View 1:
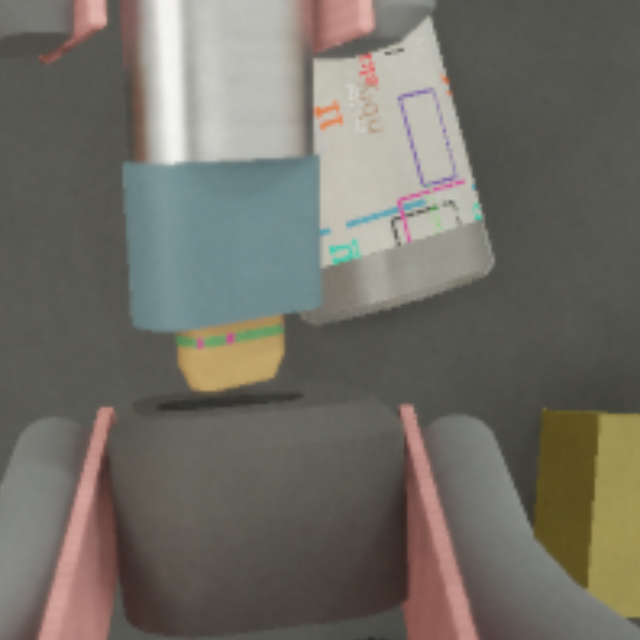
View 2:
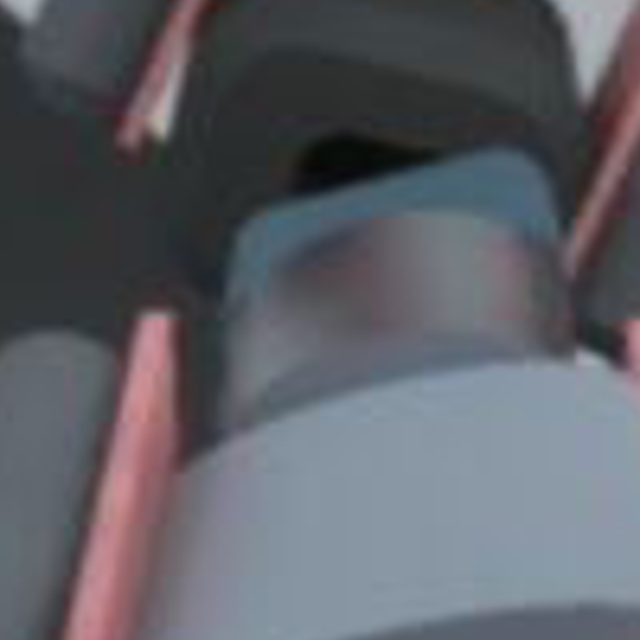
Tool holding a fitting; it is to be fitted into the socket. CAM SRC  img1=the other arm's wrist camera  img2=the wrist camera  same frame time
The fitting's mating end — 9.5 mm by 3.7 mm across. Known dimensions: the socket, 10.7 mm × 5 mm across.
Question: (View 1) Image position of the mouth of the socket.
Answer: (230, 401)

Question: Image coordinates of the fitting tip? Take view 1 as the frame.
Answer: (233, 381)

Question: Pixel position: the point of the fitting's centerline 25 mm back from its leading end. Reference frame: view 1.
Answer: (220, 49)

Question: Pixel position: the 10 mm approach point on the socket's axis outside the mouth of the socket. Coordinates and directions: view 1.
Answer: (221, 275)

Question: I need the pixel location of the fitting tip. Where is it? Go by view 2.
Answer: (394, 205)

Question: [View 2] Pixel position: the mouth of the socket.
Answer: (398, 197)

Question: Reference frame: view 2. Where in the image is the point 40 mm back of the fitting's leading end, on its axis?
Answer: (398, 544)

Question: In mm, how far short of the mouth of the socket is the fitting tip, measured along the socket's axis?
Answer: 1.6 mm

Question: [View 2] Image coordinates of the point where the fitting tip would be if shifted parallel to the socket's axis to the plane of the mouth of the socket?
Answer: (394, 193)

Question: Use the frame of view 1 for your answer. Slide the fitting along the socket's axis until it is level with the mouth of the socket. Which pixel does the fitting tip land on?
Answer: (234, 401)

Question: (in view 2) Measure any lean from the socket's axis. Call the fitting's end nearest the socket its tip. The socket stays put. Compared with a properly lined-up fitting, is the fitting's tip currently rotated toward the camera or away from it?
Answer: The tip is rotated 6° away from the camera.

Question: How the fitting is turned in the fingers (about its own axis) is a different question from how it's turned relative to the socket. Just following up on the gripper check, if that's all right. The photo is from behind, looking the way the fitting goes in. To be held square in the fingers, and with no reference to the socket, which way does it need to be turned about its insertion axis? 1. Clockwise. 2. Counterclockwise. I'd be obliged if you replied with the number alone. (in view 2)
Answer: 1

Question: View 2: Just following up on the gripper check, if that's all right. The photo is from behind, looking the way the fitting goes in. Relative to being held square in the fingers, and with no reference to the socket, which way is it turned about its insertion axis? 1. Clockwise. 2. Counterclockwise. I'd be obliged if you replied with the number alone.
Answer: 2

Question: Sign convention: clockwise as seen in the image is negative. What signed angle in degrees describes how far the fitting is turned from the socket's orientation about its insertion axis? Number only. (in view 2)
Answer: 31

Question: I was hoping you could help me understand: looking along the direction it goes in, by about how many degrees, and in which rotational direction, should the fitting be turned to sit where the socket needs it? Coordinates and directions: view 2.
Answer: 31° clockwise

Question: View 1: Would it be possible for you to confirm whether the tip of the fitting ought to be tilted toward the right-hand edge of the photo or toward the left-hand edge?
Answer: It ought to be tilted toward the right-hand edge.
